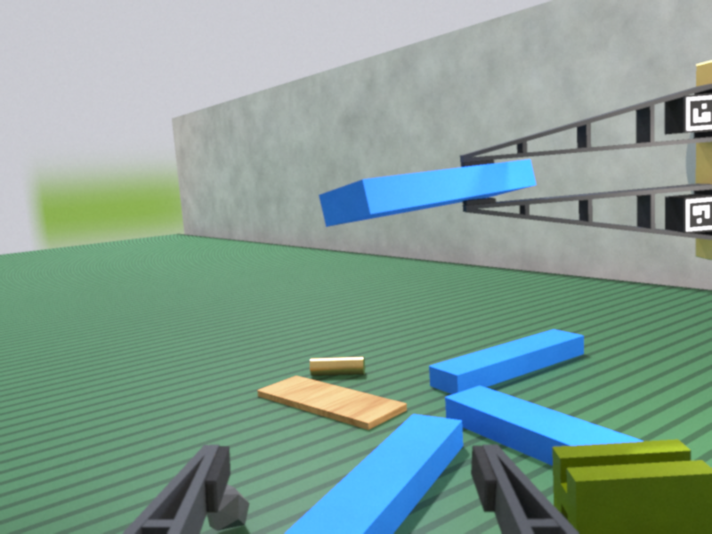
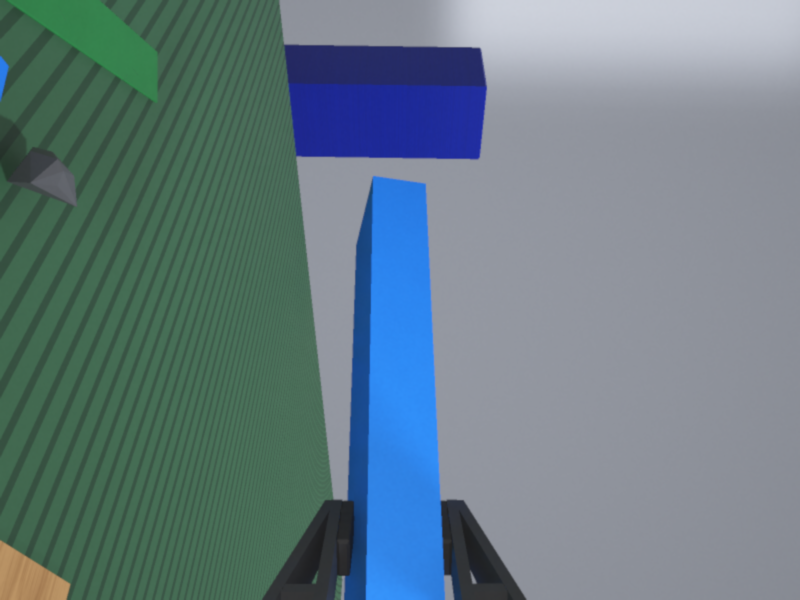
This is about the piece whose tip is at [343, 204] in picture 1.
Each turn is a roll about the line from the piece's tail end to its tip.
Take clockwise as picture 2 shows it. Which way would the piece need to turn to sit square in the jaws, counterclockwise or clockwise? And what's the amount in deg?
counterclockwise, 12°
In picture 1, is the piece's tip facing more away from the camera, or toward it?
toward
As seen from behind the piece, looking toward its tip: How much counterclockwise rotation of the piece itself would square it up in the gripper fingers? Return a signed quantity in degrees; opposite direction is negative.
+12
